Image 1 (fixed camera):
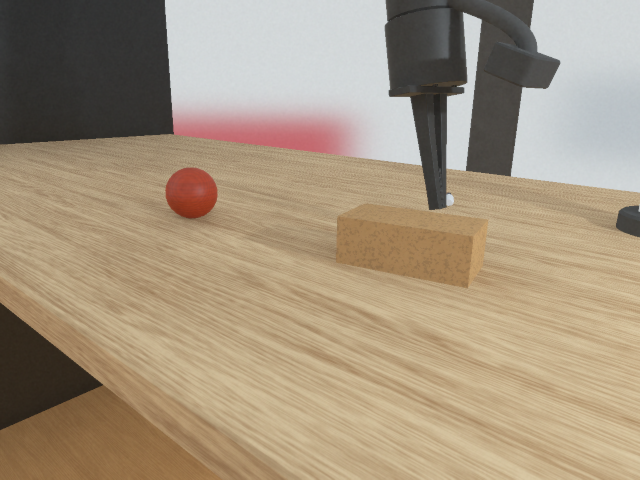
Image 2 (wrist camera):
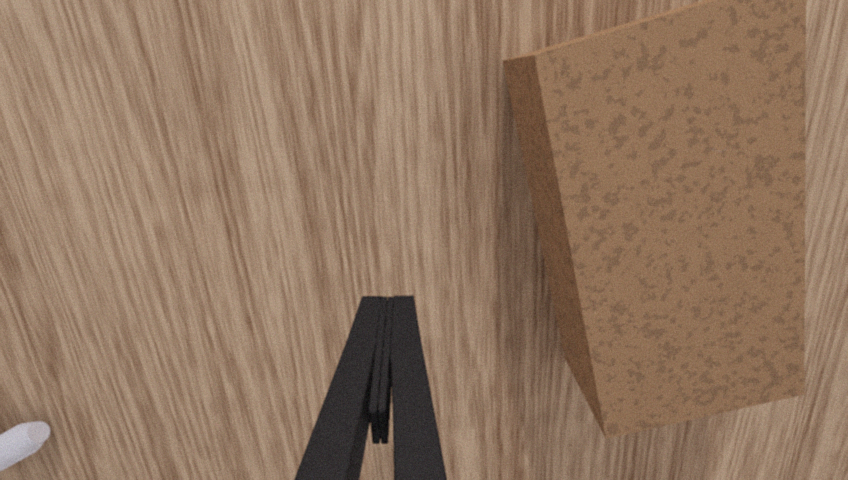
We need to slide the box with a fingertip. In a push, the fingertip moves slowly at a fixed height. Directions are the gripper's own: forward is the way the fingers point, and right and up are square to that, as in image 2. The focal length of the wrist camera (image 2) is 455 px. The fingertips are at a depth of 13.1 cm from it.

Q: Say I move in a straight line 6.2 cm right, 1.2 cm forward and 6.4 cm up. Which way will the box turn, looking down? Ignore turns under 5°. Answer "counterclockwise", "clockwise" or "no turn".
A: clockwise

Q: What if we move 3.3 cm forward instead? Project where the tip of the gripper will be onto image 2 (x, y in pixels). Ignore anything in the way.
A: (393, 250)

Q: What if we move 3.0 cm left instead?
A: (286, 312)

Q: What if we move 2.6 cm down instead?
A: (392, 374)

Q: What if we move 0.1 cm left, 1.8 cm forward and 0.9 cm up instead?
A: (386, 252)

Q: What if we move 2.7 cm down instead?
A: (393, 378)
